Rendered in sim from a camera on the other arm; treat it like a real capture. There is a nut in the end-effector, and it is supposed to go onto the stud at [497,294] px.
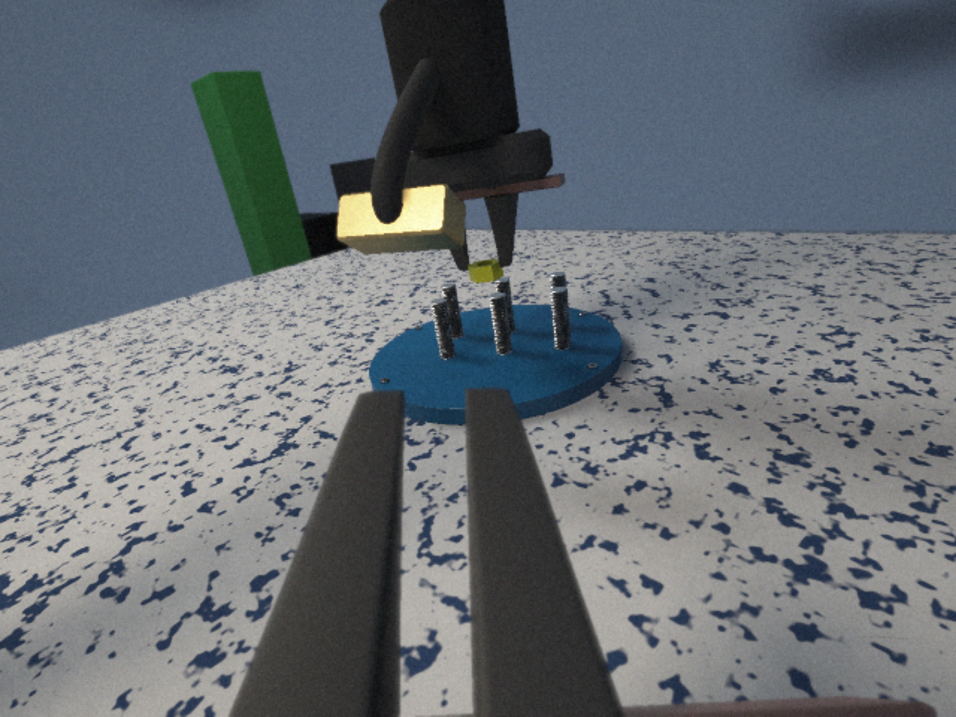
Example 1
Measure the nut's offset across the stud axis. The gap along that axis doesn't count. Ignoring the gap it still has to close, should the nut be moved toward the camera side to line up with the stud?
No

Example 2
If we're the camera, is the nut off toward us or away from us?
toward us
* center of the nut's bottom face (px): x=487, y=278
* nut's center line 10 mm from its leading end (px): x=484, y=263
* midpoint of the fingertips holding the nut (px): x=485, y=268
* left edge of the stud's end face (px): x=488, y=296
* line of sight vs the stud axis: 73 degrees
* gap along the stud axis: 16 mm
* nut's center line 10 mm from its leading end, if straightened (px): x=484, y=263
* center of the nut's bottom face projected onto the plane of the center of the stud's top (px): x=490, y=302
